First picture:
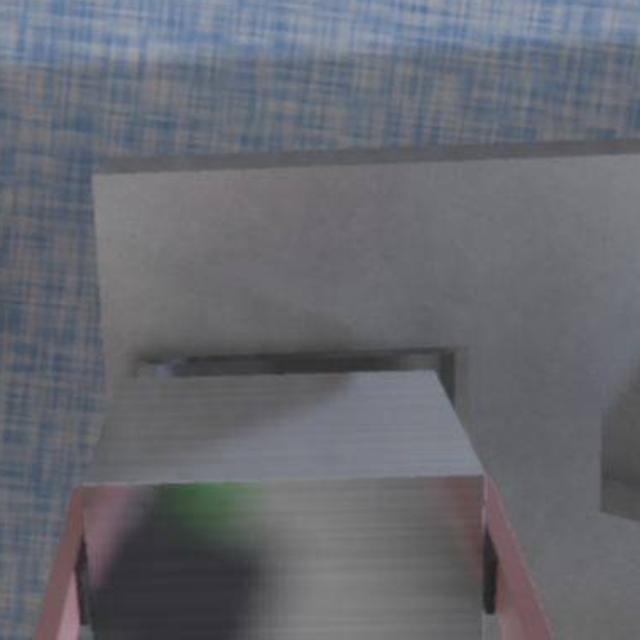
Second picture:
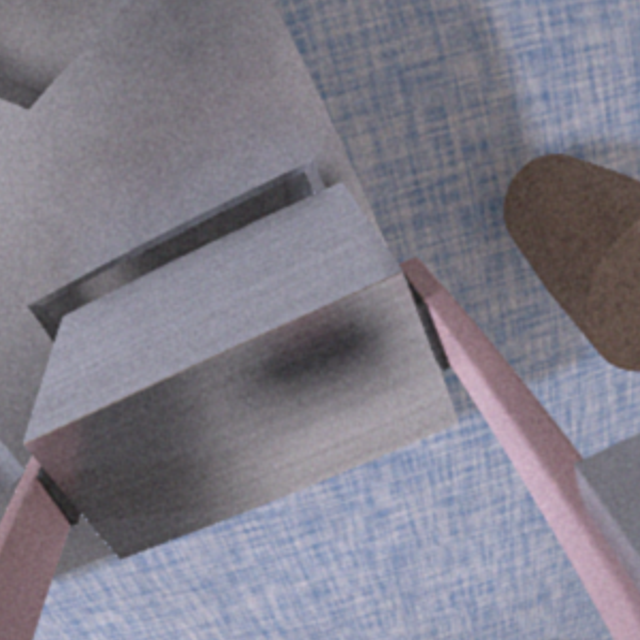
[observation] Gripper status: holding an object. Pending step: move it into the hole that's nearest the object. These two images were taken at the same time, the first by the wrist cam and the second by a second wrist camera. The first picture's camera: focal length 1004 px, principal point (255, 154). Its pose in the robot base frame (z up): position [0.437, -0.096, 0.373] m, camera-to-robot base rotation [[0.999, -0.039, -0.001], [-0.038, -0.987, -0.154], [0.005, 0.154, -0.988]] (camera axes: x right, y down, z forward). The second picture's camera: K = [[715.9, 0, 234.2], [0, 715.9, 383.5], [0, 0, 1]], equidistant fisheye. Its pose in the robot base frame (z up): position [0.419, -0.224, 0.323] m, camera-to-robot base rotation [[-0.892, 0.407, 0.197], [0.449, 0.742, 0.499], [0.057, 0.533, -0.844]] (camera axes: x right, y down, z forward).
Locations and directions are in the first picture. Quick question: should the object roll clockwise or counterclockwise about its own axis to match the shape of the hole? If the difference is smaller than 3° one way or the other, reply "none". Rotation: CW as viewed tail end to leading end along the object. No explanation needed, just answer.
none
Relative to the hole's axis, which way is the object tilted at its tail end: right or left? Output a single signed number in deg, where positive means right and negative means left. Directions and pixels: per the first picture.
0
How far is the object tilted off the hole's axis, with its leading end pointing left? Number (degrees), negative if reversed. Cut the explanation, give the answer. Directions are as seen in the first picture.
0
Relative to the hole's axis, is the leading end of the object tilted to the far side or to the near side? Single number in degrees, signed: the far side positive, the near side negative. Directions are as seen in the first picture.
0
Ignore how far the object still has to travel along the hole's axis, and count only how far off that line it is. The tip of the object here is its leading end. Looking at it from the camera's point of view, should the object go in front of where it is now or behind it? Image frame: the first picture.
behind
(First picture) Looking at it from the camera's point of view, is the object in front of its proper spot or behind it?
front
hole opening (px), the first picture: (305, 432)
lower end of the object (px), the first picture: (278, 443)
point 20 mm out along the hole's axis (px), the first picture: (312, 486)
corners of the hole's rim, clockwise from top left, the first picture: (149, 369), (457, 357), (458, 494), (156, 505)
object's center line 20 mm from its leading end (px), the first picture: (281, 501)
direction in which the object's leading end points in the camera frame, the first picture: [0.00, -0.15, 0.99]
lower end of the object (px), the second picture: (229, 308)
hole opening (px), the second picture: (201, 300)
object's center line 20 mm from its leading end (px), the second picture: (236, 366)
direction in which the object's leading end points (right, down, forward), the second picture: [-0.06, -0.53, 0.84]
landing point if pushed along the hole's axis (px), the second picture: (227, 292)
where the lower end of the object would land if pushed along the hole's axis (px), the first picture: (277, 428)
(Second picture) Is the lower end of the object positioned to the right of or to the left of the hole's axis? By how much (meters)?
0.0049 m right
